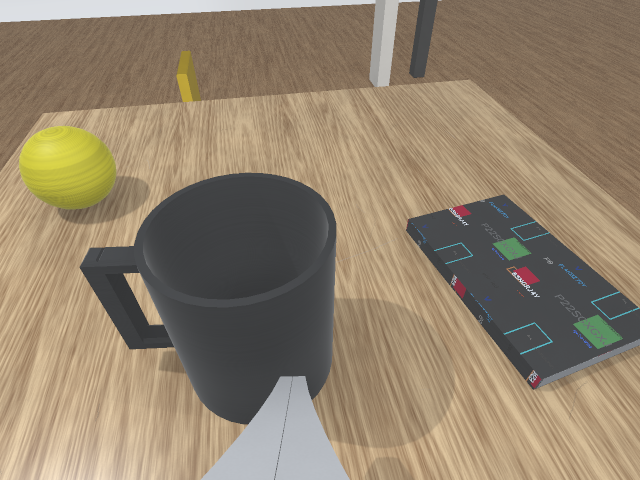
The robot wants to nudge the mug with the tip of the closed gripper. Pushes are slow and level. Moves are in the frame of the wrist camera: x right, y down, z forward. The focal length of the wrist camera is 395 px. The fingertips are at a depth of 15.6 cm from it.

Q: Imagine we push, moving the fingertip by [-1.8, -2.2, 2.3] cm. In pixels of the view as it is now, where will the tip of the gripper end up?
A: [255, 324]

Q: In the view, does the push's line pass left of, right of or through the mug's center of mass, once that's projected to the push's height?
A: Through it

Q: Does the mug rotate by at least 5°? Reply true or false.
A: false
